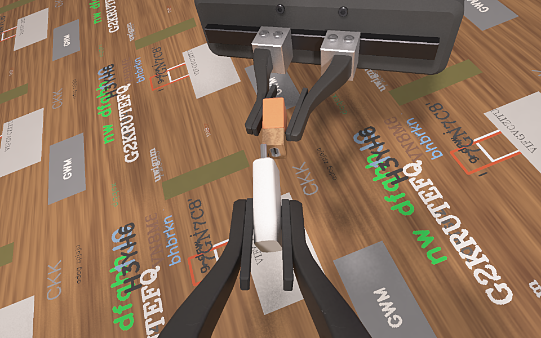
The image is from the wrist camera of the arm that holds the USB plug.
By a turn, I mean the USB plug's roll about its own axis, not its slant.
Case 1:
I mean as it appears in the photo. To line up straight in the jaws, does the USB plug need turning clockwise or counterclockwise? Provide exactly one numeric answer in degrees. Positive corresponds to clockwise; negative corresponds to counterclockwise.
16
